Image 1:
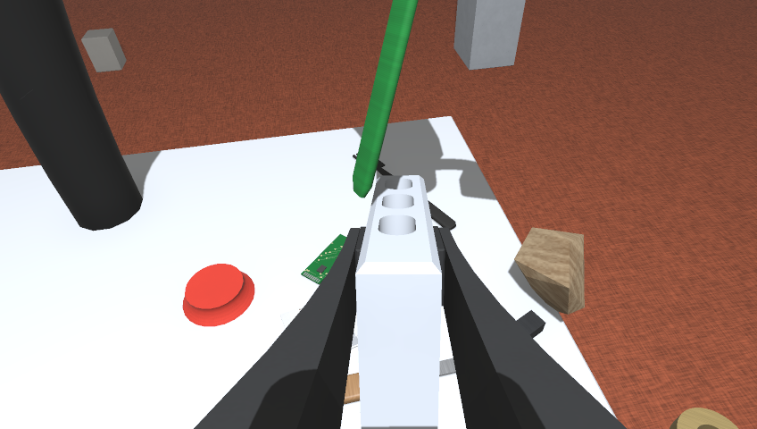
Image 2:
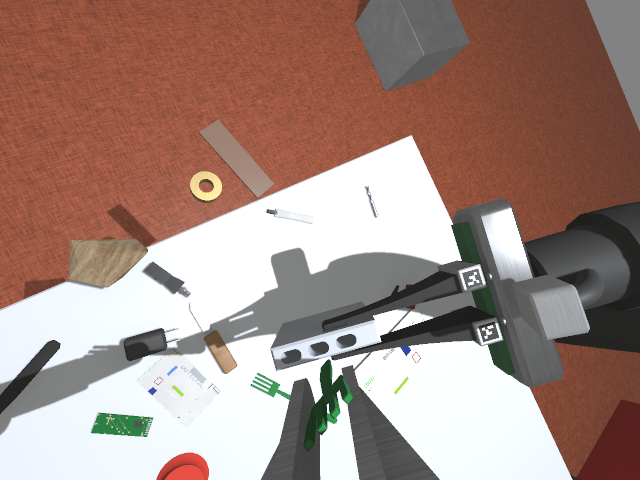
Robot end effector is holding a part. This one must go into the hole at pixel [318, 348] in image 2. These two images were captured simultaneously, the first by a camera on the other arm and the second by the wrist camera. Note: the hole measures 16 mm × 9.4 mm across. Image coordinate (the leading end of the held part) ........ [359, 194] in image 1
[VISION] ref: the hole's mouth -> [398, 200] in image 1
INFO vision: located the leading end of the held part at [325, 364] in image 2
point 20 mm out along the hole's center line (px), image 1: [397, 133]
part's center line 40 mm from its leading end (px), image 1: [392, 54]
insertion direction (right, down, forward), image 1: [0.01, 0.95, 0.30]
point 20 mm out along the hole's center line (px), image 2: [318, 358]
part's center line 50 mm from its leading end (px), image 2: [326, 373]
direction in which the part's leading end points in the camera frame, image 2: [0.01, 0.28, 0.96]
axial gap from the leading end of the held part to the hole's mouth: 0.003 m
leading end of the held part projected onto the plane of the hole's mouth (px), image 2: [325, 362]
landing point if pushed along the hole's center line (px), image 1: [359, 203]
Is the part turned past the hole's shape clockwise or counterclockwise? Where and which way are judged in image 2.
counterclockwise
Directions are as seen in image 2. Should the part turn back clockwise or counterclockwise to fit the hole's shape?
clockwise
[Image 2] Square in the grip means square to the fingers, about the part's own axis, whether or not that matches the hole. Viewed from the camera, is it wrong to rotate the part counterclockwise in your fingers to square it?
Yes
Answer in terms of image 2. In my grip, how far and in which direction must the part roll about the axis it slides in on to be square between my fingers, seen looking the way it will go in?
32° clockwise
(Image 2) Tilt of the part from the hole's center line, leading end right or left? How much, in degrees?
0°
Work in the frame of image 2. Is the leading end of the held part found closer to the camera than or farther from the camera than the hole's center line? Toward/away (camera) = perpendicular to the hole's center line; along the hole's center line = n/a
farther
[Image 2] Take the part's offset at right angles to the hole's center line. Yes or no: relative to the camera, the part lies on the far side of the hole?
Yes
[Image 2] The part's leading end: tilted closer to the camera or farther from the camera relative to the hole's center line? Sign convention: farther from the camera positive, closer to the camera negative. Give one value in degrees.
15
